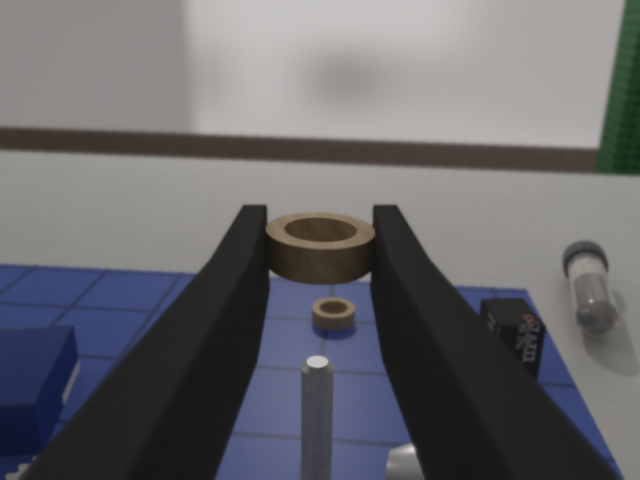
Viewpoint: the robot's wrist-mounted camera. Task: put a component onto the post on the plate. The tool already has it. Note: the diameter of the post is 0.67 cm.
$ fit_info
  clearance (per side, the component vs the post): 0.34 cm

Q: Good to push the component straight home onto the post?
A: Yes. It's lined up and straight, so slide it straight on.
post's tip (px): (317, 361)
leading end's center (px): (319, 263)
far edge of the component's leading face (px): (319, 244)
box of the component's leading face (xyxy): [265, 244, 372, 285]
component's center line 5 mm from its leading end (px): (320, 238)
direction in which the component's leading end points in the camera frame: [-0.04, 0.94, 0.35]
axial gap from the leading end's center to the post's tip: 22 mm
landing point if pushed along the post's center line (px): (318, 365)
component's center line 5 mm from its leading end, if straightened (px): (319, 238)
